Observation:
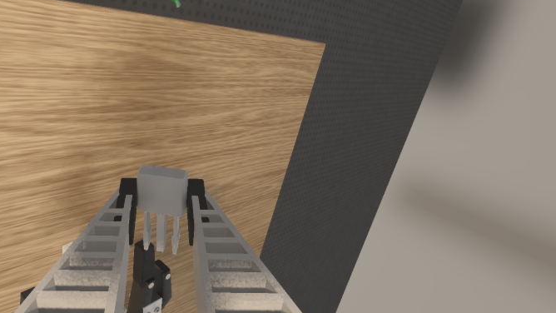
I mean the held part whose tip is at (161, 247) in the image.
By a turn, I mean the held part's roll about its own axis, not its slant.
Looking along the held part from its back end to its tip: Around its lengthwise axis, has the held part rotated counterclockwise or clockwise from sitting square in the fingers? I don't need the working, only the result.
Clockwise

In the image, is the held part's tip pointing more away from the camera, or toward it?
Away

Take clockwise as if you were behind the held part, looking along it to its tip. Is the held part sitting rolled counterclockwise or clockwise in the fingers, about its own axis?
Clockwise
